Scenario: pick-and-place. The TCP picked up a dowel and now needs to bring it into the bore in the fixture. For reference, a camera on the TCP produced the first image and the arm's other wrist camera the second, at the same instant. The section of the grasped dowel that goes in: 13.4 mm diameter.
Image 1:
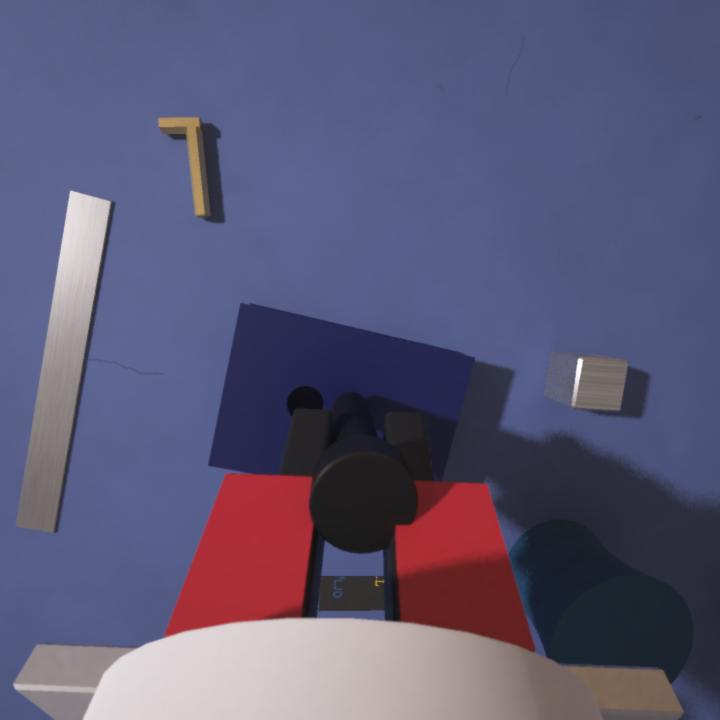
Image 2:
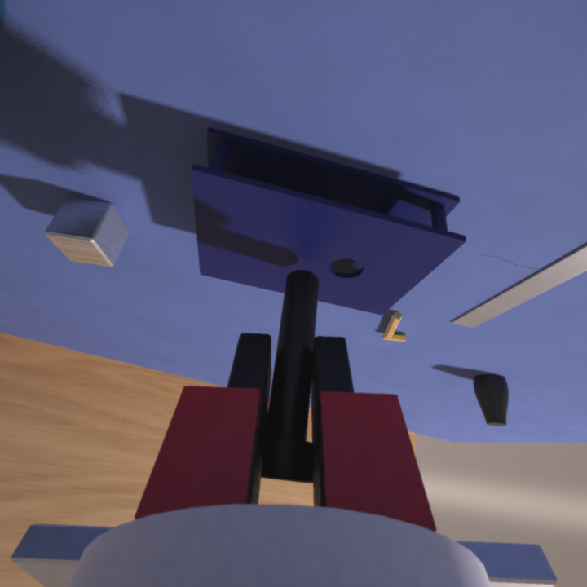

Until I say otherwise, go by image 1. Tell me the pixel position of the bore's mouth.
[305, 403]
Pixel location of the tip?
[350, 407]
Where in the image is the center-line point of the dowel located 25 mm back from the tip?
[353, 428]
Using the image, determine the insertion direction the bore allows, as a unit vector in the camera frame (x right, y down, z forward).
[-0.09, -0.14, 0.99]
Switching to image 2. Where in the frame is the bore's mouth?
[345, 268]
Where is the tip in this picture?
[303, 276]
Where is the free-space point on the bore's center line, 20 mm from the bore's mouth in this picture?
[343, 311]
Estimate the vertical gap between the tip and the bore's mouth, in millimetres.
6.3 mm
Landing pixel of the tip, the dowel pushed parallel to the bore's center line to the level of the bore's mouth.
[304, 264]
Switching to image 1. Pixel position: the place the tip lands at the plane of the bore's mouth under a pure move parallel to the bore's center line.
[349, 403]
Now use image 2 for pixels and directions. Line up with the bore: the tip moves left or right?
right
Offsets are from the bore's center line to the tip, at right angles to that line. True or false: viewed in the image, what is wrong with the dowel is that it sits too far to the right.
False
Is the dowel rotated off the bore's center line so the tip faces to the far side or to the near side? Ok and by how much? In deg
far side, 0.4°
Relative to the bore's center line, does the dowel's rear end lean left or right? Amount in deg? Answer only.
right, 1.7°
